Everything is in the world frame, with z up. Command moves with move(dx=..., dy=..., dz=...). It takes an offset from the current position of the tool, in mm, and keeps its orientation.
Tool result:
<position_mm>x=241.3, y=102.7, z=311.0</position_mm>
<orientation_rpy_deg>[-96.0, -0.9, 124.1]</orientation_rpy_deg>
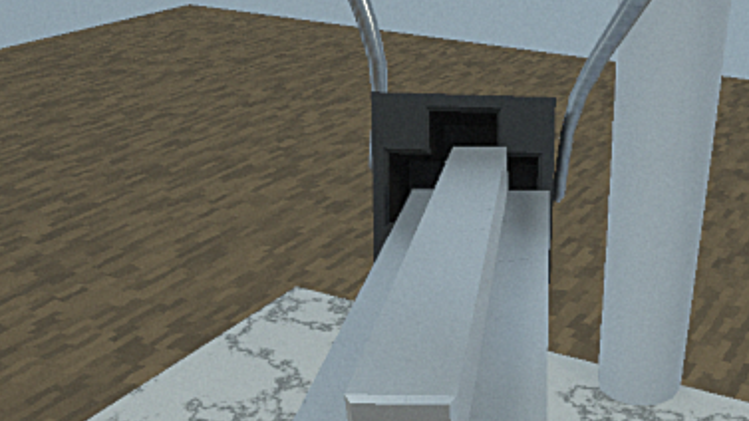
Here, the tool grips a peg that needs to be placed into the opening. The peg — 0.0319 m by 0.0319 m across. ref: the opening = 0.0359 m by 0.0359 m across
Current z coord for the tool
311.0
